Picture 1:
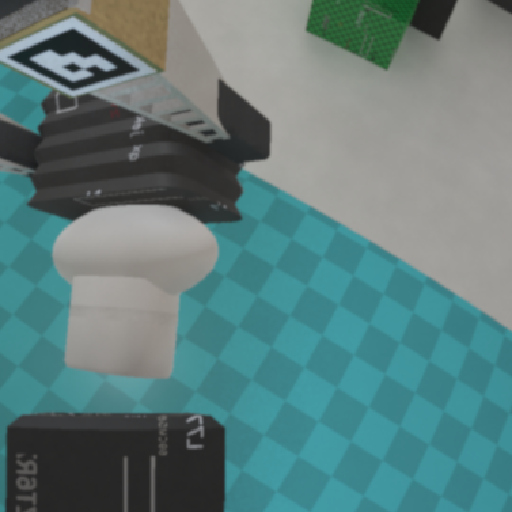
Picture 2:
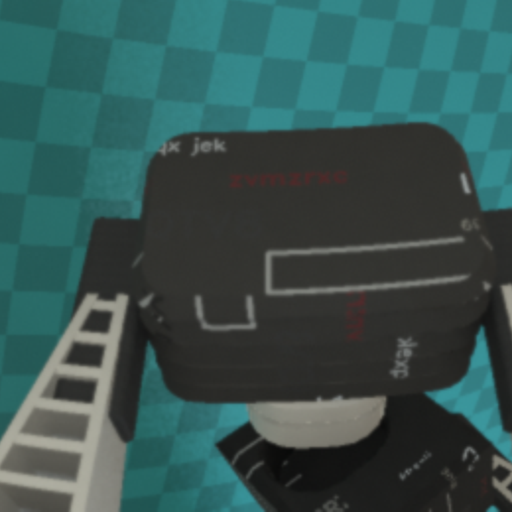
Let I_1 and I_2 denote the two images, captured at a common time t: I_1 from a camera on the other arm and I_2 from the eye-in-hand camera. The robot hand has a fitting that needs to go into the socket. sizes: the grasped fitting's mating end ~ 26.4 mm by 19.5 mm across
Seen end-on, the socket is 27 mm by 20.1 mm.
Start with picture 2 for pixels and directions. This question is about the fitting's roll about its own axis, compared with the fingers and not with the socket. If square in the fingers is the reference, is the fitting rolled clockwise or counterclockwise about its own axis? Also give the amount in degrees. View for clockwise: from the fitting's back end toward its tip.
counterclockwise, 1.8°

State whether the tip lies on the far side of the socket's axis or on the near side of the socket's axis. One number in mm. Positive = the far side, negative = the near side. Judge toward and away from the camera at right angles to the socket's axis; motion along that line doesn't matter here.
+3

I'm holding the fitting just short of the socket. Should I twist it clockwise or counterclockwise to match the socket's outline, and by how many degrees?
Counterclockwise, 37.4 degrees.

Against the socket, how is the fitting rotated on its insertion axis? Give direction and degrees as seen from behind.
Clockwise 37.4°

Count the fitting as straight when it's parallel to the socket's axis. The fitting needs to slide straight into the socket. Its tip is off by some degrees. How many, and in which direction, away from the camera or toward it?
5.1 degrees, away from the camera.
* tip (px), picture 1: (116, 371)
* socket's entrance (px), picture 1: (108, 414)
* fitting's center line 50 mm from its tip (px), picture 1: (136, 162)
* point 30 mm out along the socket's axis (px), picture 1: (109, 284)
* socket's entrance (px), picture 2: (324, 436)
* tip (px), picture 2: (315, 406)
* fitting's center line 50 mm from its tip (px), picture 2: (312, 275)
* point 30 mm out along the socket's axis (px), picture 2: (296, 372)
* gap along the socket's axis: 10 mm
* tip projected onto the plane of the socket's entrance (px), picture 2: (324, 425)
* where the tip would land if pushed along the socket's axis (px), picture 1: (116, 413)

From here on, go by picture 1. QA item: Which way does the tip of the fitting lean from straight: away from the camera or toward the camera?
The tip leans 7.7° away from the camera.
